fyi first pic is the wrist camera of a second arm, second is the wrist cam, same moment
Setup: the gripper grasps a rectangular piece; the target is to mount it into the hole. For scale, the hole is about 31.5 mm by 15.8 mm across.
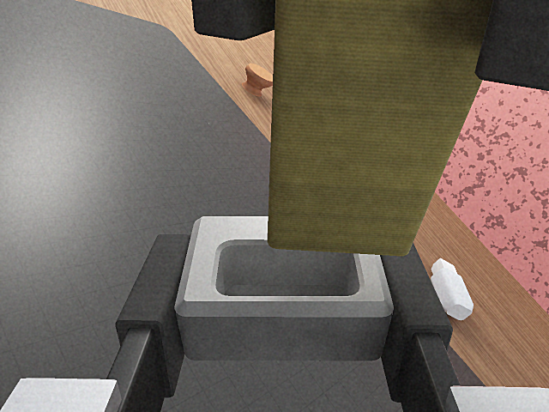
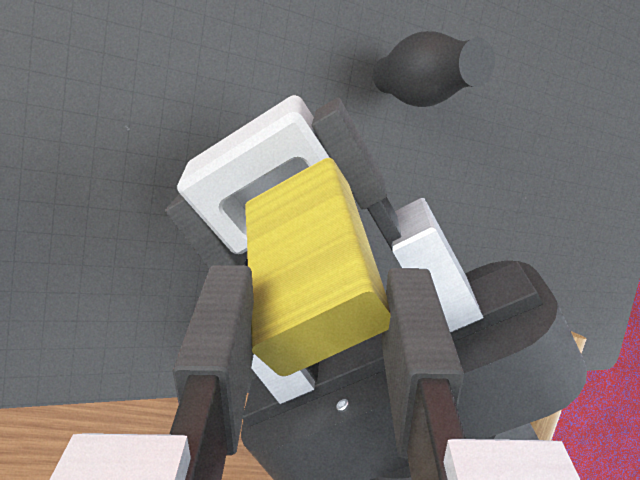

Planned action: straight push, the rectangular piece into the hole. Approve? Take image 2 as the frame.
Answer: Not yet. Swing the rectangular piece's back end 7° to the left and 6° toward the viewer, pivoting on its leading end. Turn it 2° anticlockwise, as seen from its back end. Move the rectangular piece 7 mm to the left and 7 mm away from the viewer. Then push it straight in.
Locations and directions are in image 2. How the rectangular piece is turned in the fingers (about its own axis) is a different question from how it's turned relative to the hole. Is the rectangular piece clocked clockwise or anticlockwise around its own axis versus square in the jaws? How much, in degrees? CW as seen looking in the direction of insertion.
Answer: Anticlockwise, 30°
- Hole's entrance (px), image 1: x=287, y=266
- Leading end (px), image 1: x=336, y=227
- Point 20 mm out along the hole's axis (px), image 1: x=288, y=194
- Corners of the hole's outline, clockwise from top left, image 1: x=221, y=242, x=352, y=242, x=362, y=293, x=213, y=293
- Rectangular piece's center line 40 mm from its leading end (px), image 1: x=375, y=48
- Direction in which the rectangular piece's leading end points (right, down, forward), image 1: [-0.03, 0.69, 0.73]
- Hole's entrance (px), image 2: x=272, y=200
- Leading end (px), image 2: x=297, y=196
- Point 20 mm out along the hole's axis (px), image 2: x=268, y=234
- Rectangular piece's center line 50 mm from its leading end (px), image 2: x=322, y=327
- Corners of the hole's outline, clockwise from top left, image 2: x=217, y=205, x=300, y=155, x=328, y=195, x=247, y=240
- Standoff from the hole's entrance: 10 mm
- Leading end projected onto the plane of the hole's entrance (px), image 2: x=297, y=180
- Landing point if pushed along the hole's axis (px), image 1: x=333, y=261
